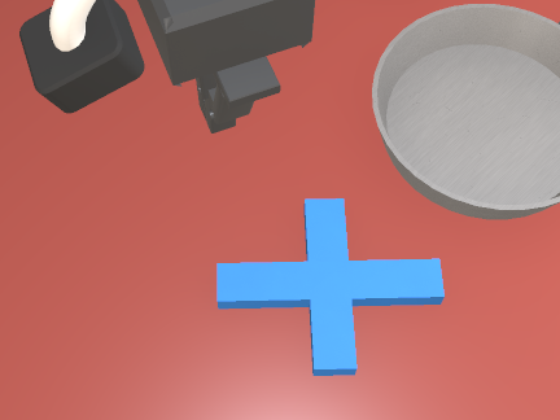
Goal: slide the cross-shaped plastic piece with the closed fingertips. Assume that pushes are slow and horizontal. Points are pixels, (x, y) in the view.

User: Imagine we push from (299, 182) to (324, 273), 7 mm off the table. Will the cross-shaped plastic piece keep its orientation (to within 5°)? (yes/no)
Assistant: yes
